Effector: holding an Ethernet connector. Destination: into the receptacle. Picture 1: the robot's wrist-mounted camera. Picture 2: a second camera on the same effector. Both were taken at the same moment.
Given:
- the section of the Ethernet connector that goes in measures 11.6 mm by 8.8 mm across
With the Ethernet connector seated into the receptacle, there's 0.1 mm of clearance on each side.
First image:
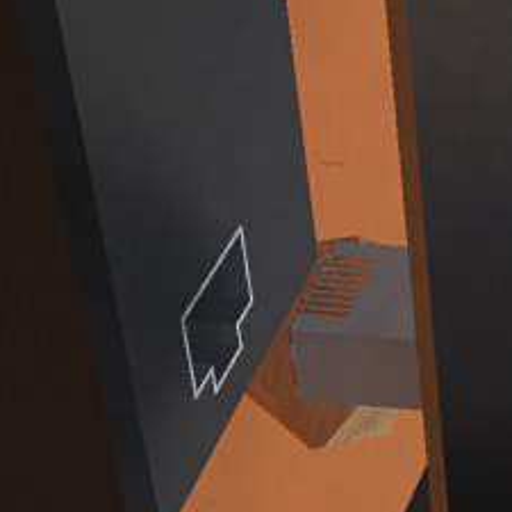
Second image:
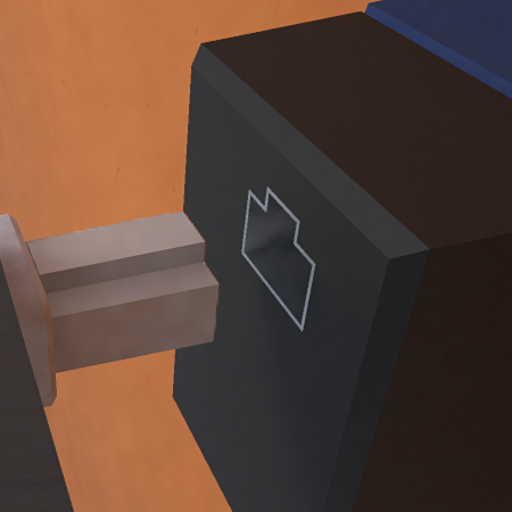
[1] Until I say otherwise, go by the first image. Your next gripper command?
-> It's lined up and straight, so slide it straight in.
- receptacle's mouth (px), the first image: [218, 309]
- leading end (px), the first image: [315, 318]
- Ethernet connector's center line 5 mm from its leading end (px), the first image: [377, 323]
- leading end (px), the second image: [192, 274]
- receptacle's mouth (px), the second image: [275, 257]
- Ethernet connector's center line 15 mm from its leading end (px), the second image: [35, 306]
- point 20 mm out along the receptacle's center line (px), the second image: [65, 300]
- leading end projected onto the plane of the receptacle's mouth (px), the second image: [275, 257]
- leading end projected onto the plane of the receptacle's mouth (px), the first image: [218, 310]
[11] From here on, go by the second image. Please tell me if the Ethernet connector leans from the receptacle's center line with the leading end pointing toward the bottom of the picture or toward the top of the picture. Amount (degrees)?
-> 0°
